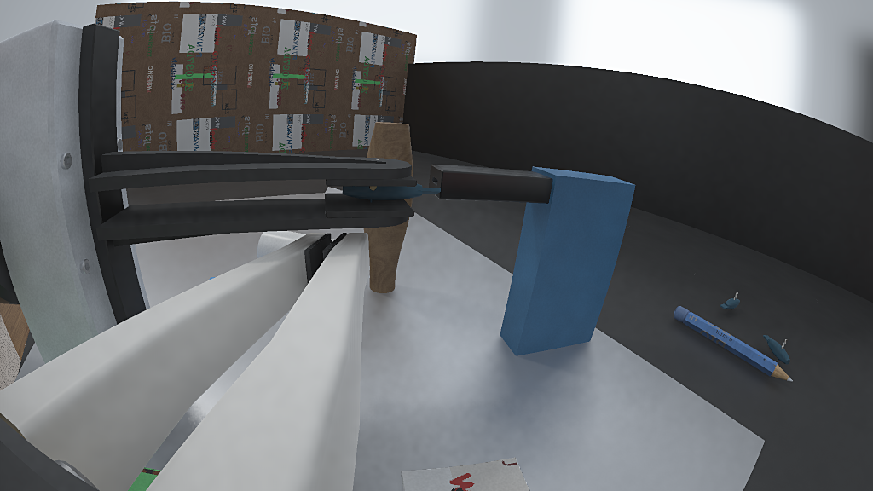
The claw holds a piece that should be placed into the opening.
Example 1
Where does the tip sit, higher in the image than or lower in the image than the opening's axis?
lower
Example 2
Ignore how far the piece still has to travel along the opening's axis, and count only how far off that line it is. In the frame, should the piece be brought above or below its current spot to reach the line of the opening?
Above
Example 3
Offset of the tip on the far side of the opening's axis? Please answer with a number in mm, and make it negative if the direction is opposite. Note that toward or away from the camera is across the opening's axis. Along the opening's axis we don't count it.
-5.1
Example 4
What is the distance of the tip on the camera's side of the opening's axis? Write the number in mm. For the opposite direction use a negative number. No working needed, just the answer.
5.1
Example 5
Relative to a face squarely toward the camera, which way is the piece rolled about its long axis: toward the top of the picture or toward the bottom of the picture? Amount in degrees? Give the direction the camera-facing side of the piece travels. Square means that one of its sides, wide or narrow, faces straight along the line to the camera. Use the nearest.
Hard to tell from this view: probably between 33° up and 2° up. I'd look again from closer, or from another side.
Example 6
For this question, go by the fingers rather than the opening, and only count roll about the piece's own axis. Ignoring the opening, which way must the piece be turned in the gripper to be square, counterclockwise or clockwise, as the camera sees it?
It must be turned clockwise in the gripper.
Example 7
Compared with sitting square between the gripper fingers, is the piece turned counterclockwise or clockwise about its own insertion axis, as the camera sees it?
Counterclockwise
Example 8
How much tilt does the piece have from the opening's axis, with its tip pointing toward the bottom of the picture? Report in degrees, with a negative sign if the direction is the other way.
1
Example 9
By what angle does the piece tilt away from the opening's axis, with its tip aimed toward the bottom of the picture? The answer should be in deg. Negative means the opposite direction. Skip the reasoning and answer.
1
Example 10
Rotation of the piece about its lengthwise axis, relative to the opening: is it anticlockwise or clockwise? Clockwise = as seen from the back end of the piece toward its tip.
anticlockwise
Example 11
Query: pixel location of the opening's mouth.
(434, 181)
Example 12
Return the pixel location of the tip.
(438, 191)
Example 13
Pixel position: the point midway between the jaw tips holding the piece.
(407, 190)
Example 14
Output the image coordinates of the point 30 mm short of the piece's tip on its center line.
(351, 188)
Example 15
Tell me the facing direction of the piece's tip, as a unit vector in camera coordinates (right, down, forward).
[0.95, -0.01, 0.31]
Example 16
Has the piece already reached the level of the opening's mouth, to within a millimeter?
yes
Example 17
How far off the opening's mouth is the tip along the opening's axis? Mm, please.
0.2 mm
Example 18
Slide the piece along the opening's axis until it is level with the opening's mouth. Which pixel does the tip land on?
(439, 191)
